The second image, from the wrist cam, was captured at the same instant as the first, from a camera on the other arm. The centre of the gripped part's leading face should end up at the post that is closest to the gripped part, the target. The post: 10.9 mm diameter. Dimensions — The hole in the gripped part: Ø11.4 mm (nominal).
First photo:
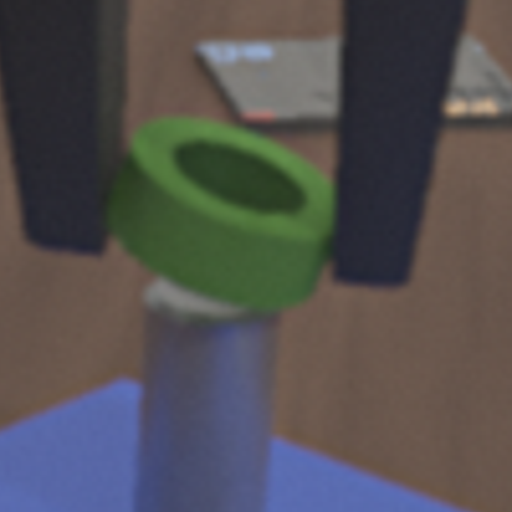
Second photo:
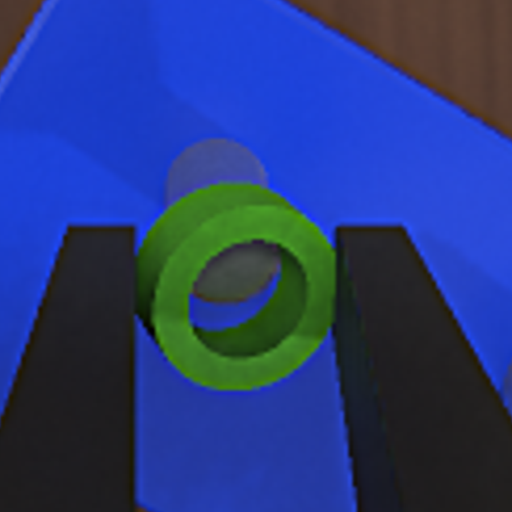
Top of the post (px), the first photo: [214, 291]
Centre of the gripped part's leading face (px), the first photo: [210, 250]
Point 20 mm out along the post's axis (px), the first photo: [229, 52]
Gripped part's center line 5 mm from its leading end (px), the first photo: [232, 196]
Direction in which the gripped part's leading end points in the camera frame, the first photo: [-0.33, 0.83, 0.46]
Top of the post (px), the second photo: [226, 254]
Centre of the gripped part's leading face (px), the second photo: [223, 272]
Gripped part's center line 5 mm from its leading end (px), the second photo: [241, 292]
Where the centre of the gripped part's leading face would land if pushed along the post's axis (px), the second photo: [221, 259]
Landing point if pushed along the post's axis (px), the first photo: [207, 292]
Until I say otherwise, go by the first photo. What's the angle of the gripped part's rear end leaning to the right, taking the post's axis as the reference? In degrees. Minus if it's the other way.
17
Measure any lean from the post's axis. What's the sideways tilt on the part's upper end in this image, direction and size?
Right, 17°
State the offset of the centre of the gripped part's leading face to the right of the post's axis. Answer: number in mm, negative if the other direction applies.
-0.5
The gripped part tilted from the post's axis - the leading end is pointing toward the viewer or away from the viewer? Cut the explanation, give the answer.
Away
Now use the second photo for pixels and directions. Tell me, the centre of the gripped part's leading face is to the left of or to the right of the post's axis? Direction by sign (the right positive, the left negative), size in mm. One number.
-0.5
